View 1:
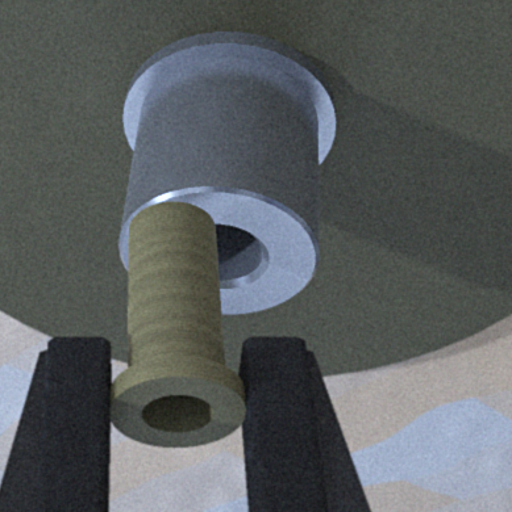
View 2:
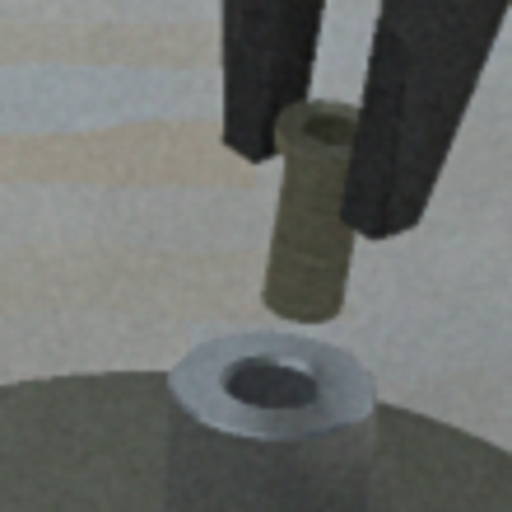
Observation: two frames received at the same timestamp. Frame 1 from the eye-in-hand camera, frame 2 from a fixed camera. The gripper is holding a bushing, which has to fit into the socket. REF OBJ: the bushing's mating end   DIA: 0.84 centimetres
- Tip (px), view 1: (172, 230)
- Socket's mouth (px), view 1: (217, 257)
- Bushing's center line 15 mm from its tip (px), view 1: (176, 360)
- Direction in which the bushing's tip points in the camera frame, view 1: [0.00, -0.74, 0.67]
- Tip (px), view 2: (301, 300)
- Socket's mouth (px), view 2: (273, 382)
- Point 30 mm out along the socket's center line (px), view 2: (291, 114)
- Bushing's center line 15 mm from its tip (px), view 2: (324, 175)
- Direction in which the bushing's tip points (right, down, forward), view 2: [-0.15, 0.80, 0.59]
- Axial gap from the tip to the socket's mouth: 4.2 mm
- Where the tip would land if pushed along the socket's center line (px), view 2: (299, 337)
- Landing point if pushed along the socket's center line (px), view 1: (176, 199)
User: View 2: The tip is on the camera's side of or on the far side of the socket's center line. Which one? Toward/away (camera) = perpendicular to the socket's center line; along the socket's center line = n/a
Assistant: Far side
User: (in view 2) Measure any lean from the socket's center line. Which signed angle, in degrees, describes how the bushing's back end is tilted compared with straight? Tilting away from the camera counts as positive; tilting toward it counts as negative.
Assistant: -4°
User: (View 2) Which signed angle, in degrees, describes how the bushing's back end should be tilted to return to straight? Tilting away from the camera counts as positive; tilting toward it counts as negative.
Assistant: +4°
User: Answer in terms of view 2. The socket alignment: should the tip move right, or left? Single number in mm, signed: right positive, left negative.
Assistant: -2.3
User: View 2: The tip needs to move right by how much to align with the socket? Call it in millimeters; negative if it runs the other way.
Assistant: -2.3
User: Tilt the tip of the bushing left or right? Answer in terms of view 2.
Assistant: Right
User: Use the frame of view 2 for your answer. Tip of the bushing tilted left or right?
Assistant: Left
